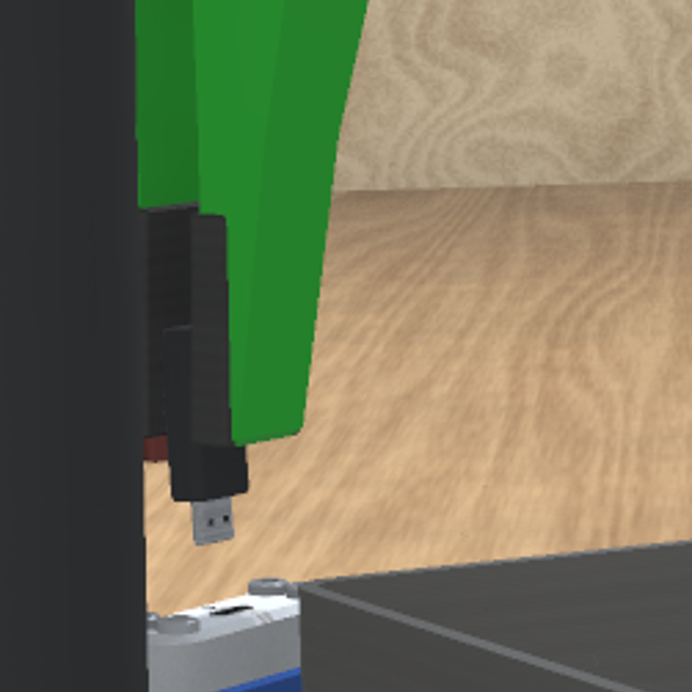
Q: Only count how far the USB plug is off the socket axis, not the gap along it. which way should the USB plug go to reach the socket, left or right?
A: right

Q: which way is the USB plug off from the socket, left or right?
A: left
